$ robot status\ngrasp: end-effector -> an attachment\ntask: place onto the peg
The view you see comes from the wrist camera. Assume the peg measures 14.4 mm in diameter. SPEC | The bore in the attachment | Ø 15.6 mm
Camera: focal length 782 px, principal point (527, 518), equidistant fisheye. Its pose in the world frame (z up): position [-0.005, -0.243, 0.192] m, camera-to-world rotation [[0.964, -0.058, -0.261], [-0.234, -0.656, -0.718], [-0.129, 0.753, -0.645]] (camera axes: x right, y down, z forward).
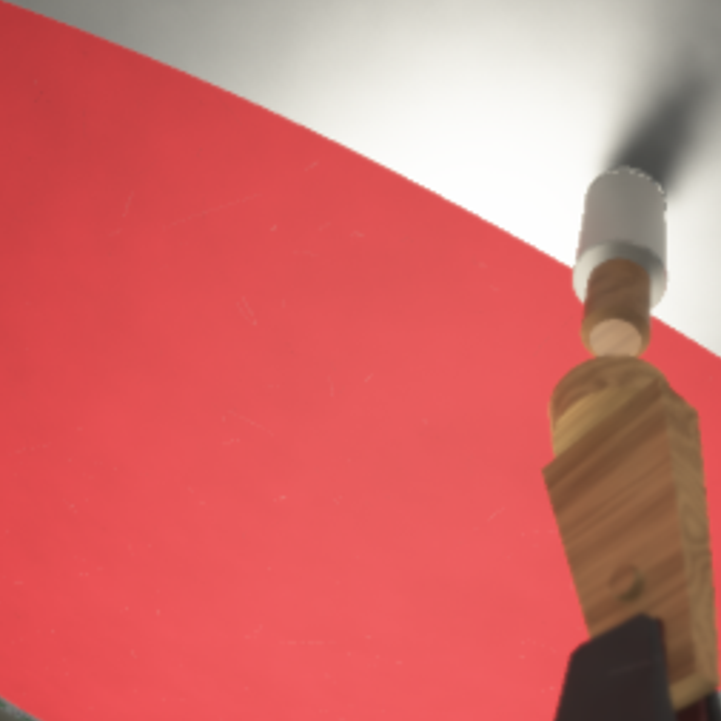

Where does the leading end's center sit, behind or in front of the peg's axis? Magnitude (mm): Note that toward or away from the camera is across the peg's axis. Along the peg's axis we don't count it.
in front, 0.1 mm
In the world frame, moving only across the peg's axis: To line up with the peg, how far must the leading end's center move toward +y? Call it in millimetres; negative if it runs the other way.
0.0
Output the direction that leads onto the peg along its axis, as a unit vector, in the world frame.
[0.00, 0.00, -1.00]
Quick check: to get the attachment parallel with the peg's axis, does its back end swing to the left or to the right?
left
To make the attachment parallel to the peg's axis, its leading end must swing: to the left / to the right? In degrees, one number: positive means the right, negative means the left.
10
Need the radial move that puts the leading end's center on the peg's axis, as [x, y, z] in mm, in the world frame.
[-0.2, 0.0, 0.0]
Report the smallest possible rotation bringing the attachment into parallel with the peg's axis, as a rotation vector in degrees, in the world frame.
[1, -10, 0]
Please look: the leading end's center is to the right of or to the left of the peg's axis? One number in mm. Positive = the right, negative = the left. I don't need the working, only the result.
0.2
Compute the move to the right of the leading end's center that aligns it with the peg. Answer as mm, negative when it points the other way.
-0.2
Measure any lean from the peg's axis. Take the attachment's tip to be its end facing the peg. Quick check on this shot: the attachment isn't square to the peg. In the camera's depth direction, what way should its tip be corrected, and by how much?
Toward the camera, 3°
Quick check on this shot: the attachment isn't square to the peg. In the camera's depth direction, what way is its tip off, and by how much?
Away from the camera, 3°
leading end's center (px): (611, 405)
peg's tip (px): (615, 340)
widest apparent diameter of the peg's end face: 51 px
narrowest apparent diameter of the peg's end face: 41 px
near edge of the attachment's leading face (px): (614, 353)
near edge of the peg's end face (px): (616, 319)
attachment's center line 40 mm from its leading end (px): (643, 574)
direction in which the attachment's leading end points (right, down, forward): [-0.04, -0.72, 0.70]
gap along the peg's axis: 20.2 mm
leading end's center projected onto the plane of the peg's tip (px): (616, 340)
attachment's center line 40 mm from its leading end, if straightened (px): (595, 583)
